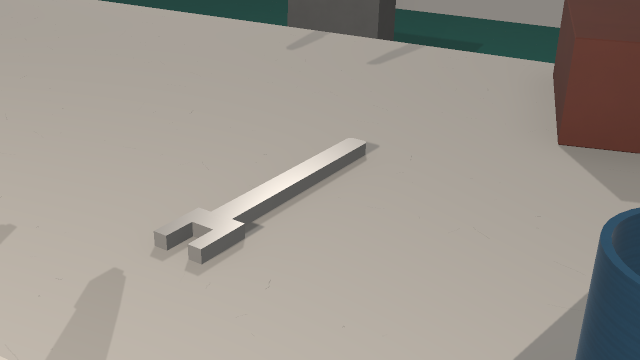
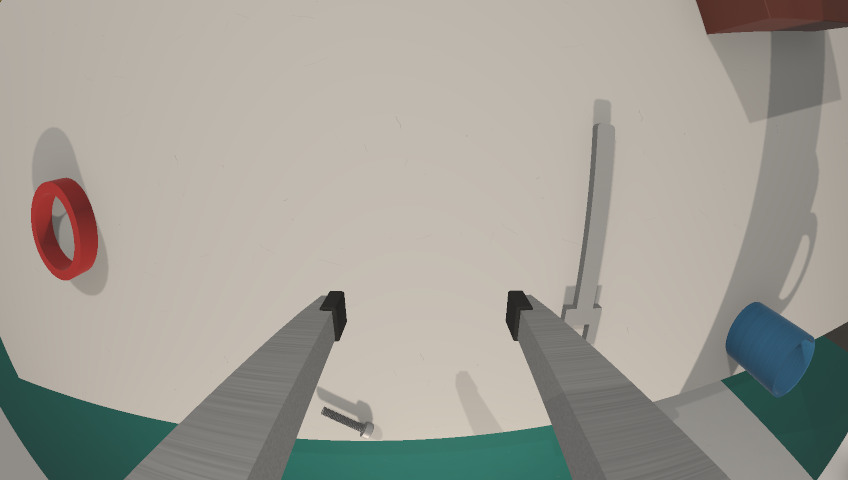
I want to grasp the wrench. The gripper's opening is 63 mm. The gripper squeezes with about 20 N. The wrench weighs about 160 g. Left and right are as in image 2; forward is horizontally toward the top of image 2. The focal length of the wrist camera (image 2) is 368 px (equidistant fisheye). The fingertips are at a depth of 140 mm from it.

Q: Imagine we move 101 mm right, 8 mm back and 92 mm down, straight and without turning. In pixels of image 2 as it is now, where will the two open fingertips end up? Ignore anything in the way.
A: [532, 253] and [616, 252]

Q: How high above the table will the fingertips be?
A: 17 mm

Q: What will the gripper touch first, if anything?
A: Nothing
